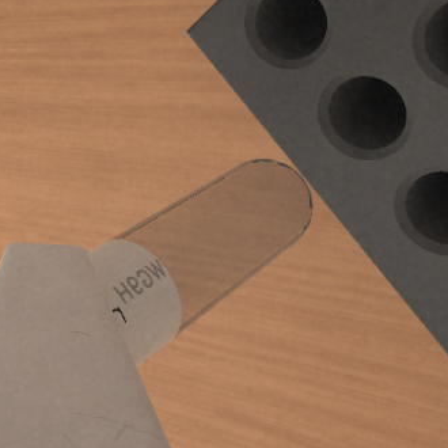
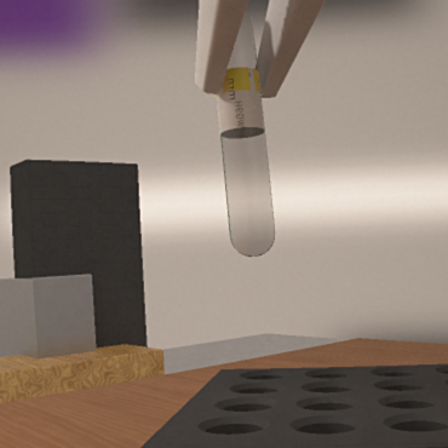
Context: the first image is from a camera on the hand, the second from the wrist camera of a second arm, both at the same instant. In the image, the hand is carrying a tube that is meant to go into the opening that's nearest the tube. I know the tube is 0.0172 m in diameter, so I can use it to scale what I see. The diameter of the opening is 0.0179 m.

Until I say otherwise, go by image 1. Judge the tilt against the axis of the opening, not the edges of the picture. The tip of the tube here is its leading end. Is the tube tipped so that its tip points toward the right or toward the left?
Its tip points toward the right.
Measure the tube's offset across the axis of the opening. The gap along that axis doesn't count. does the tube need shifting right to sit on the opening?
no
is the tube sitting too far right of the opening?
yes
